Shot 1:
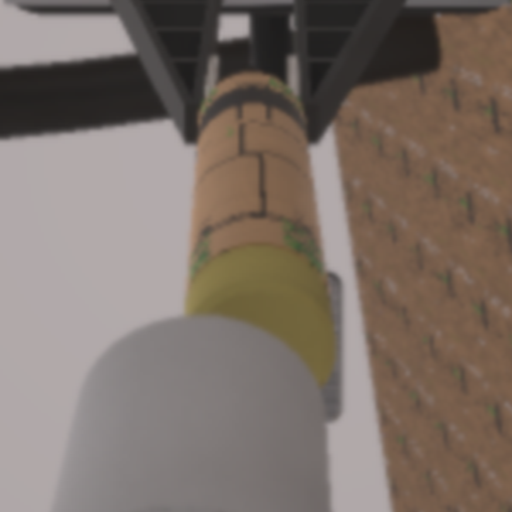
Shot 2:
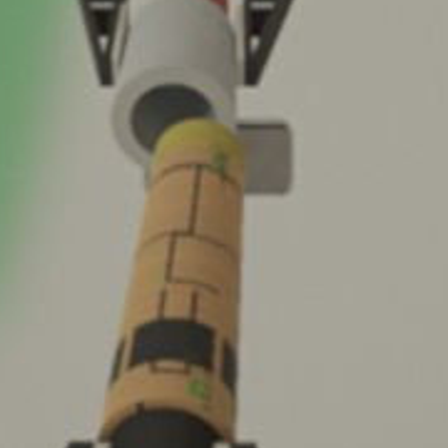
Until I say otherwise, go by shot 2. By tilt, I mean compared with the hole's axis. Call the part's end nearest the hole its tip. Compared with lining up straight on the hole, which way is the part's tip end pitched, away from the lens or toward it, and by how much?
Away from the lens, 2°
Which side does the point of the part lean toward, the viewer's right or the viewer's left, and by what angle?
The viewer's right, 2°
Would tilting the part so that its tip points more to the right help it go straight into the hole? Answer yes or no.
no
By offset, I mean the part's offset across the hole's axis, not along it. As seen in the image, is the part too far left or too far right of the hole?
Too far right
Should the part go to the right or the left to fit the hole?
It should go to the left.
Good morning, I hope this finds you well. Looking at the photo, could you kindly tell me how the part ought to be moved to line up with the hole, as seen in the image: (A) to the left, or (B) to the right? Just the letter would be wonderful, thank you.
A
